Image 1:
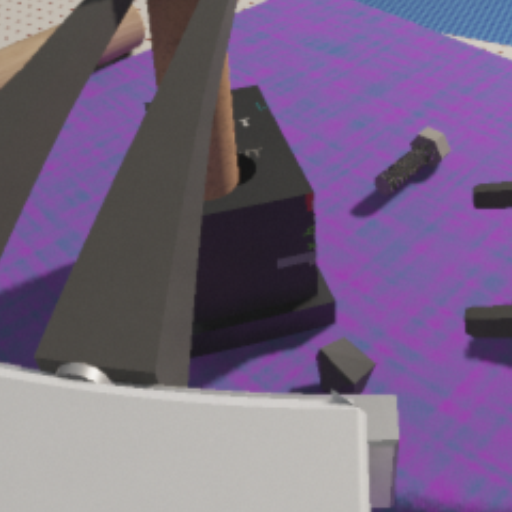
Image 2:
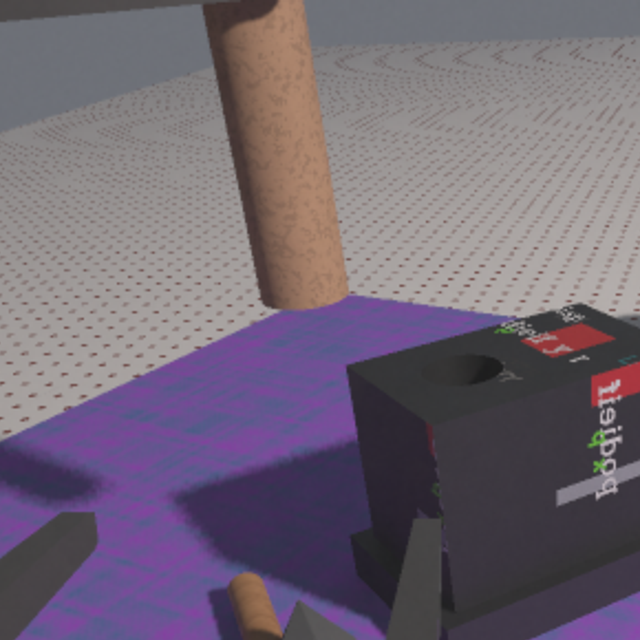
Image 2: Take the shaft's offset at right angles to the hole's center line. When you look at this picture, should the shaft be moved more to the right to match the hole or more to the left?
right
